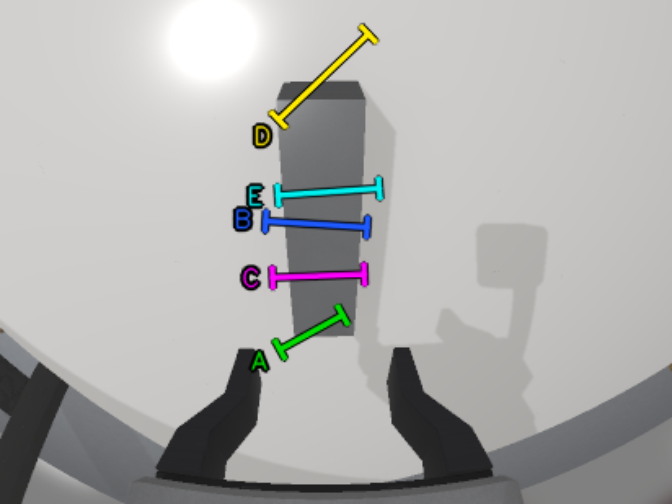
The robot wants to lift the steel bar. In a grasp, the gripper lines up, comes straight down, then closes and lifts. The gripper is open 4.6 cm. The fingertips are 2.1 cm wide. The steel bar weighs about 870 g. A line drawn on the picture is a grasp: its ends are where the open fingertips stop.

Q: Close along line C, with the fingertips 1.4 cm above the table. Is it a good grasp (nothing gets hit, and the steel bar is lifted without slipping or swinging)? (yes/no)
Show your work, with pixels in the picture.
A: Open fingertips: [272, 277] and [364, 274]
Way in: clear.
The fingers overlap it by 1.6 cm from their tips.
Width at the pads: 3.1 cm
Once gripped, the pads press on it head-on.
Weight: about 870 g
Center of mass: [322, 222], 3.2 cm horizontally from the middle of where it's gripped
That's more twist than the pads can resist.
Answer: no
